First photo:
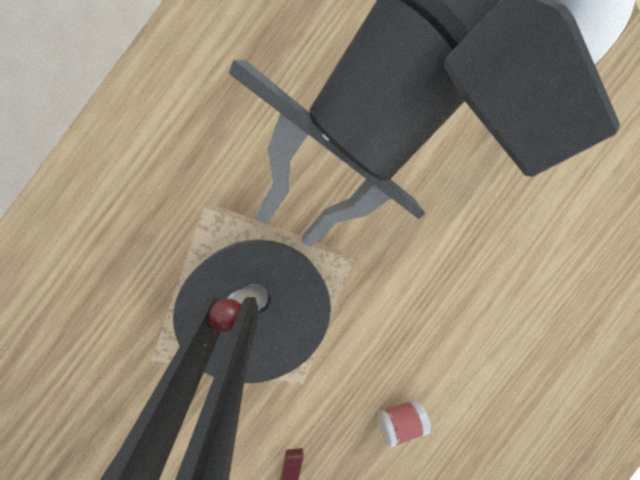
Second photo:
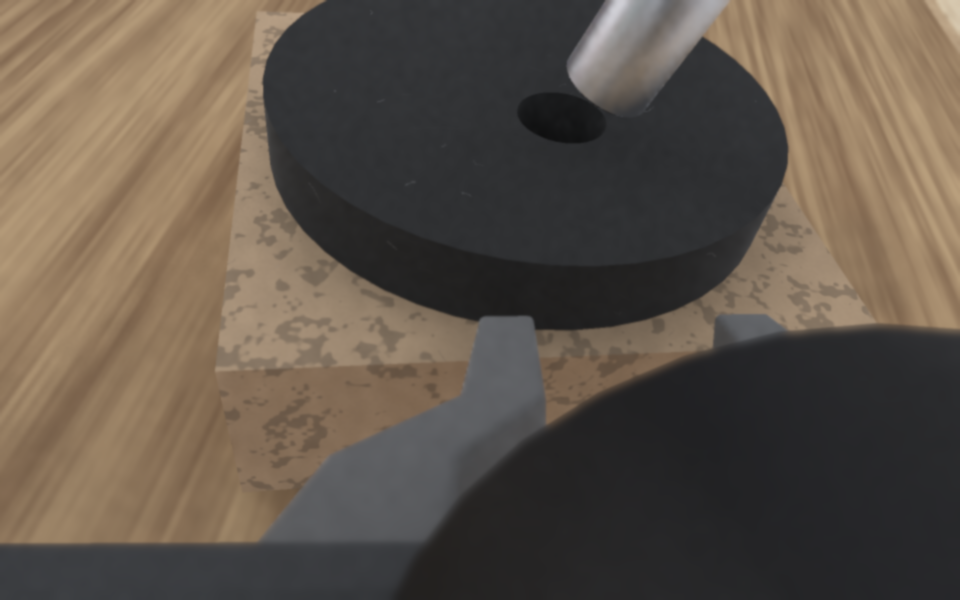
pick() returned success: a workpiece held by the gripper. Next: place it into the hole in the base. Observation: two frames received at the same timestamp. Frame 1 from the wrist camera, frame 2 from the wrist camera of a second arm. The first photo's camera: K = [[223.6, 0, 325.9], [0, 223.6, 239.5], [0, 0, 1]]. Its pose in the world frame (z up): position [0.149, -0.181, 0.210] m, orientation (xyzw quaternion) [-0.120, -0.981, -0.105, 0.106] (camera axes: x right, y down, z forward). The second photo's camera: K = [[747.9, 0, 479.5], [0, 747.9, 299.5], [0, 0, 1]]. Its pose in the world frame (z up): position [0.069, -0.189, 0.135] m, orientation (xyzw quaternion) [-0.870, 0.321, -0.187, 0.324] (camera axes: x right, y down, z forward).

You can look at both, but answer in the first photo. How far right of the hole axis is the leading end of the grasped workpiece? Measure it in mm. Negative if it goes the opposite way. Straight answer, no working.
-2.2
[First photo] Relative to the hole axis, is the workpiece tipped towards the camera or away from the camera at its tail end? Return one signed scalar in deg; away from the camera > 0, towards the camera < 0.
-11
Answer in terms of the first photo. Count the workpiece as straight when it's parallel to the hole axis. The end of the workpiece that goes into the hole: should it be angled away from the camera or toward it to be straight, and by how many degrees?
Toward the camera, 11°
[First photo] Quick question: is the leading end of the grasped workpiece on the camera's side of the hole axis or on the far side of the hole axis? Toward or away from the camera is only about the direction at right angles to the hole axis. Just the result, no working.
camera's side
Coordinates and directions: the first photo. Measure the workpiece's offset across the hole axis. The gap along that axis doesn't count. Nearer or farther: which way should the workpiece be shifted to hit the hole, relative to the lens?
Farther
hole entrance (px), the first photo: (257, 301)
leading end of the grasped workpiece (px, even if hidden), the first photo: (255, 296)
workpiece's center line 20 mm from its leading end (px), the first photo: (244, 304)
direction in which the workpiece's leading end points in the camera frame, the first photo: [0.00, 0.04, 1.00]
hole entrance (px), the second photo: (561, 116)
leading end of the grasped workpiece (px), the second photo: (605, 86)
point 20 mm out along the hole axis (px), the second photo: (583, 22)
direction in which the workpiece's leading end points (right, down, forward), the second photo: [-0.42, 0.56, 0.71]
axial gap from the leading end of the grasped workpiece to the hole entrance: 12.1 mm
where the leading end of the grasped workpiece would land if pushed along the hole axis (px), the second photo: (590, 141)
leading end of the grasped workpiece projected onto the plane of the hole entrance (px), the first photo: (256, 289)
